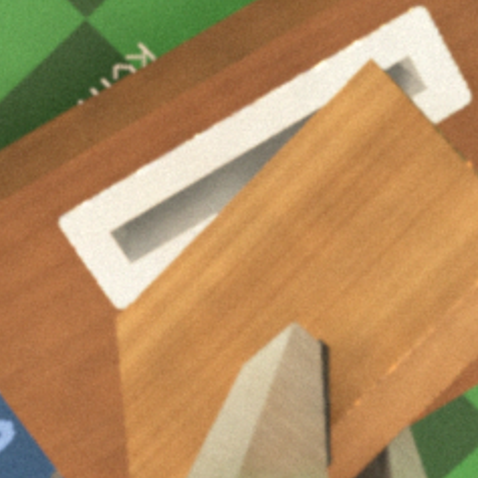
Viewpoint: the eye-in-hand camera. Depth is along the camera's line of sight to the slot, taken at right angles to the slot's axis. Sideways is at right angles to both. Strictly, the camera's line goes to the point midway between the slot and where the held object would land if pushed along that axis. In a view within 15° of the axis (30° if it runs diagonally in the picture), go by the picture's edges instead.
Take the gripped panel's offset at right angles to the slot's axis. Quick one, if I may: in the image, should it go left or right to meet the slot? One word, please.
right

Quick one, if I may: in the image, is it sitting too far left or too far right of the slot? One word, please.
left

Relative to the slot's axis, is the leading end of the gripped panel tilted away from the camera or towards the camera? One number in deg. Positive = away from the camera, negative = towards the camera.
-2

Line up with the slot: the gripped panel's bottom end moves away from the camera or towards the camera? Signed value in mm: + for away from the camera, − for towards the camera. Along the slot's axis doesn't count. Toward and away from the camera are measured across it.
0

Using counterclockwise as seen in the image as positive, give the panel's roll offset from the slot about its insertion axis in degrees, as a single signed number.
16
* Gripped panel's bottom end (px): [255, 201]
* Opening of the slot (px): [269, 159]
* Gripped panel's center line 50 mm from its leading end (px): [301, 318]
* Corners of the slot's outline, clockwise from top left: [108, 232], [409, 54], [428, 88], [130, 264]
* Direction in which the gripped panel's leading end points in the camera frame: [-0.21, -0.35, 0.91]
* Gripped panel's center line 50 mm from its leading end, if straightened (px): [300, 305]
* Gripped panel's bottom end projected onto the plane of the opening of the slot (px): [243, 174]
